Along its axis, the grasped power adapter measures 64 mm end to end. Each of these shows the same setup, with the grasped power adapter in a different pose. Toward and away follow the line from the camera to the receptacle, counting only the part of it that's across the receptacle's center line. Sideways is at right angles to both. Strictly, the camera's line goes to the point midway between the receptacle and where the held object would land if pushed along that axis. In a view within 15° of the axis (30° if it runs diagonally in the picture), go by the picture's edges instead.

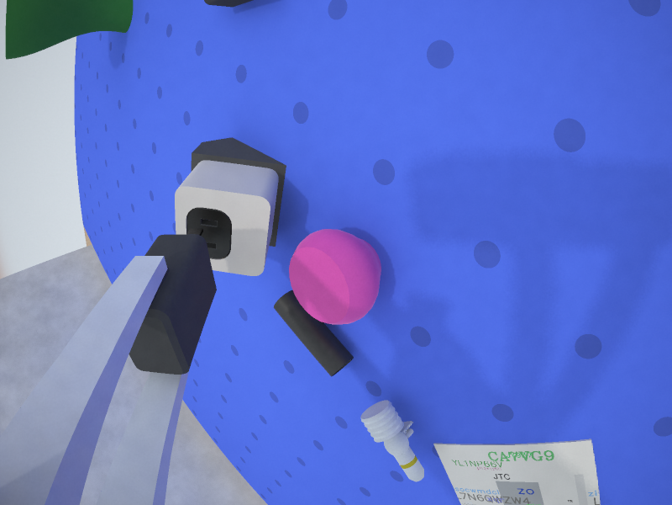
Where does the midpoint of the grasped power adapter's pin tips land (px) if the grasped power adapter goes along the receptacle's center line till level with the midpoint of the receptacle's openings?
(203, 233)

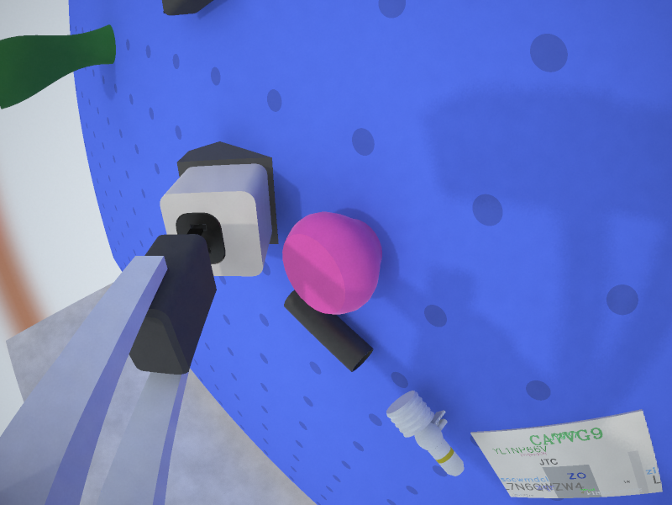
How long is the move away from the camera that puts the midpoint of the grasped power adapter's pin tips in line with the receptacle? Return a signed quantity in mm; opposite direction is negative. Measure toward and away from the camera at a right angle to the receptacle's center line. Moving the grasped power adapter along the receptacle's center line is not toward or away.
0.0
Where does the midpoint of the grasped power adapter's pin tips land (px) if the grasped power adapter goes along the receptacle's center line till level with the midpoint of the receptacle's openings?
(200, 239)

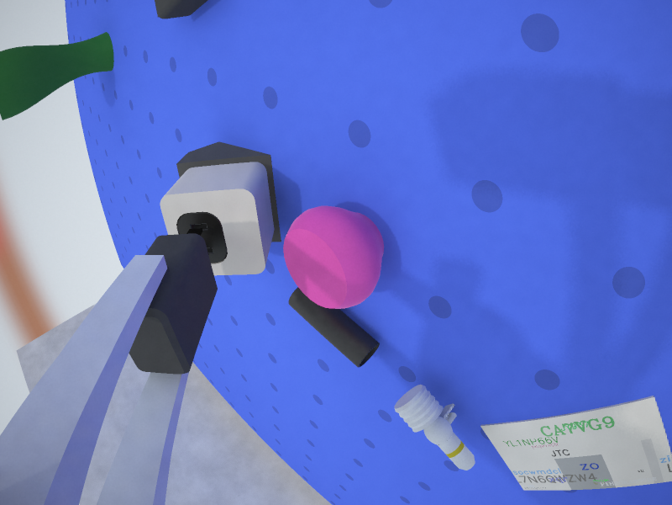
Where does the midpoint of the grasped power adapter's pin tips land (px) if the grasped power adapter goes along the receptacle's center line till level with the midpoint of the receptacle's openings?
(200, 239)

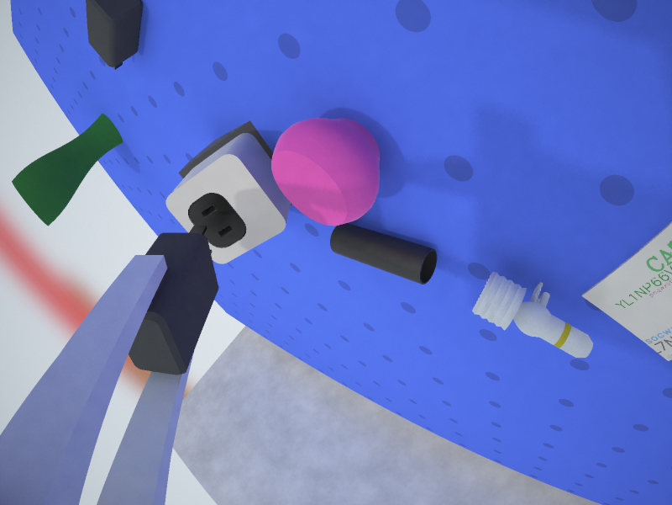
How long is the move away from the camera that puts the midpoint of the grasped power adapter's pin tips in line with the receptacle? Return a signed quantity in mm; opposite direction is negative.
-5.4
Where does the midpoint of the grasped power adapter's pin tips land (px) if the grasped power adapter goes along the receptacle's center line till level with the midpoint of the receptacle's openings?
(209, 227)

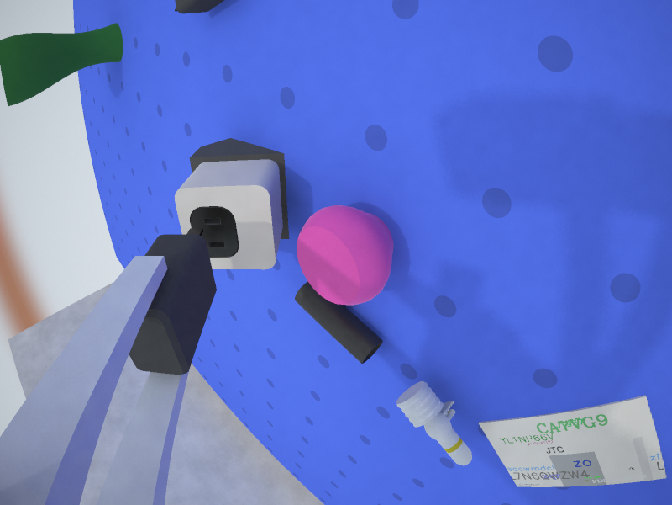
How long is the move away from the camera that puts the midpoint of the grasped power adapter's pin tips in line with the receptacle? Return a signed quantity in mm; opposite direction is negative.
-3.3
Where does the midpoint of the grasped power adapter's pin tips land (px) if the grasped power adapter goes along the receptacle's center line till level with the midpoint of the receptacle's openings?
(203, 233)

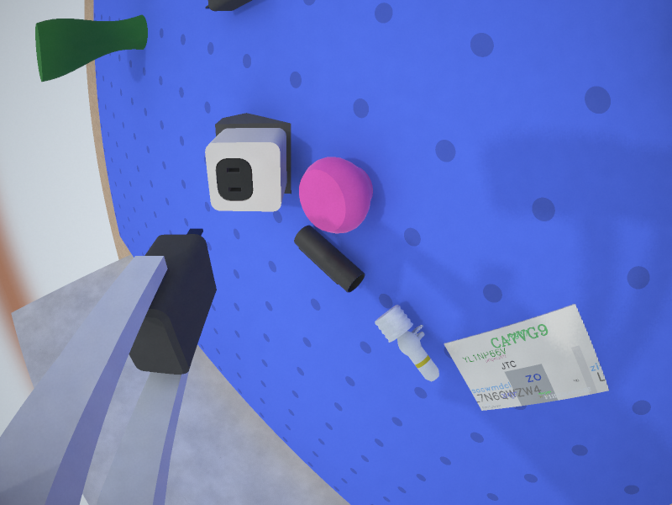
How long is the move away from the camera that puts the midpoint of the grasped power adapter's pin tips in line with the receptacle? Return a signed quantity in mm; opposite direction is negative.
-4.3
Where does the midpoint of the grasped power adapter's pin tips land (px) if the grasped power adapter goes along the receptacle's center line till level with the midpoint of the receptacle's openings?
(230, 185)

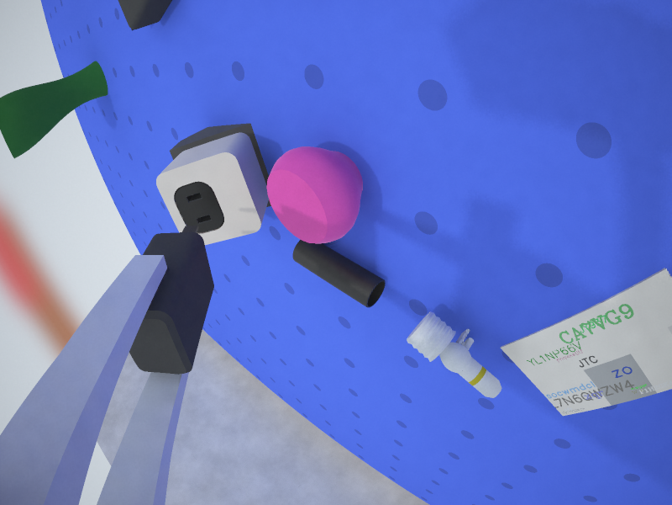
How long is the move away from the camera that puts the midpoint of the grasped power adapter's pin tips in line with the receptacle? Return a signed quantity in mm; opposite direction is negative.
-1.4
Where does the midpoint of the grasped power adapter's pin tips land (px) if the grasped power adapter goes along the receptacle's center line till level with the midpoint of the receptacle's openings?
(207, 216)

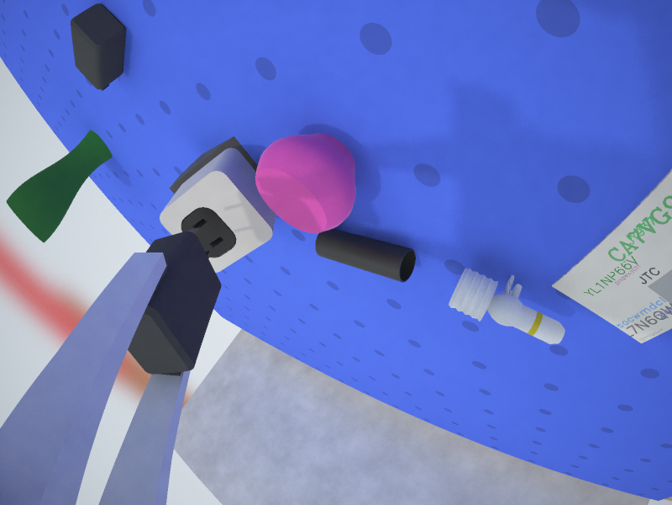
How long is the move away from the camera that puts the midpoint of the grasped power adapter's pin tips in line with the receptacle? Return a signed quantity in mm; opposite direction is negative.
4.6
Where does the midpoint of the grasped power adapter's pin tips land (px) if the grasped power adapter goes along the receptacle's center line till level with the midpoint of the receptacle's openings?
(207, 224)
